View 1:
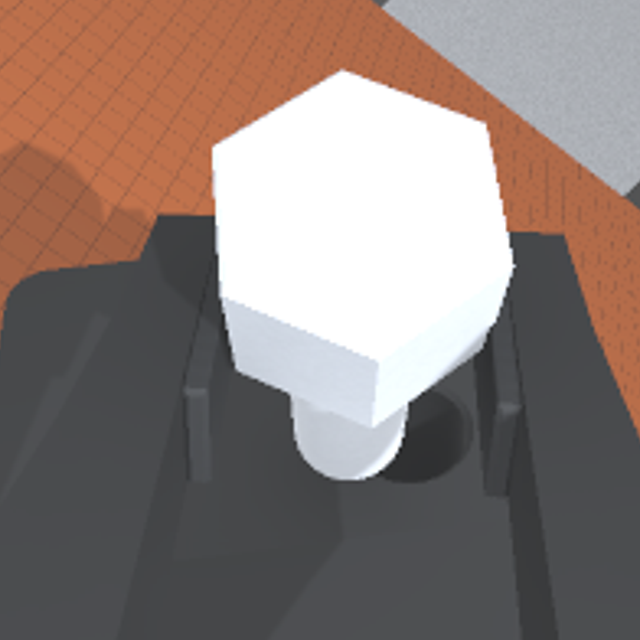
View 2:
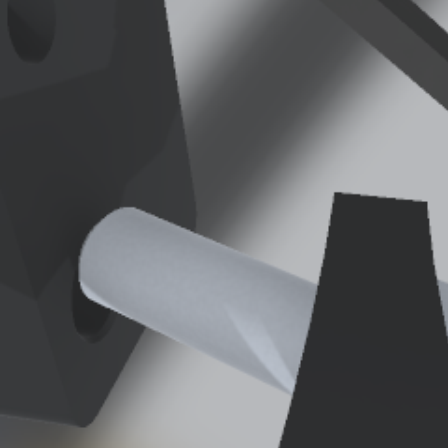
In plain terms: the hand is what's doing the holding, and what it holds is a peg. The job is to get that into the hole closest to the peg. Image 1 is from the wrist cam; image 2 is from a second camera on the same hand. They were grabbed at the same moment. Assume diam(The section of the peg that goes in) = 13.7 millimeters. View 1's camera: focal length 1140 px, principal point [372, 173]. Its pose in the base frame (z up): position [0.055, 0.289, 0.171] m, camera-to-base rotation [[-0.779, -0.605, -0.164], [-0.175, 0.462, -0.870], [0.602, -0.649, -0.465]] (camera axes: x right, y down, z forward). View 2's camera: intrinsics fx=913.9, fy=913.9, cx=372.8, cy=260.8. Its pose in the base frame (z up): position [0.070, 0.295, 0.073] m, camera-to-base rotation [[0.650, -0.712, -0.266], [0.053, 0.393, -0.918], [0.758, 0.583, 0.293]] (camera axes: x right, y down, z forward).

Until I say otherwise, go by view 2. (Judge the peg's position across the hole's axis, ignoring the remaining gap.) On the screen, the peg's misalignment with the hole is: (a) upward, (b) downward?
(a) upward

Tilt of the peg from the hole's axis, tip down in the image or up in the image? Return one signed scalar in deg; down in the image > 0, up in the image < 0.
-15

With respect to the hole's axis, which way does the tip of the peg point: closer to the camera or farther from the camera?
Farther

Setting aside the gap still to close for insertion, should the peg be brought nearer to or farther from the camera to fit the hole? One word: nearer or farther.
farther

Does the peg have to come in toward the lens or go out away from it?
out

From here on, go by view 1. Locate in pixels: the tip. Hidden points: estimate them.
[348, 429]

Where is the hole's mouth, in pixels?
[408, 428]

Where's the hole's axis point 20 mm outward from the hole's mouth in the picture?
[405, 326]

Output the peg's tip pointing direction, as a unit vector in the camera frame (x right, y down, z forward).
[-0.03, 0.49, 0.87]

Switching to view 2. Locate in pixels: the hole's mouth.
[100, 285]

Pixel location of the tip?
[107, 250]

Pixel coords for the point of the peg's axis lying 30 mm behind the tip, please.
[289, 332]

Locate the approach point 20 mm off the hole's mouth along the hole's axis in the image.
[234, 301]

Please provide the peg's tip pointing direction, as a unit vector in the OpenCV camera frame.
[-0.86, -0.34, 0.37]

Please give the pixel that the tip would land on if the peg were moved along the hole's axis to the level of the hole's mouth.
[85, 248]

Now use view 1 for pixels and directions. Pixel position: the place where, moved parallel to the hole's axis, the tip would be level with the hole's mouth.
[350, 444]
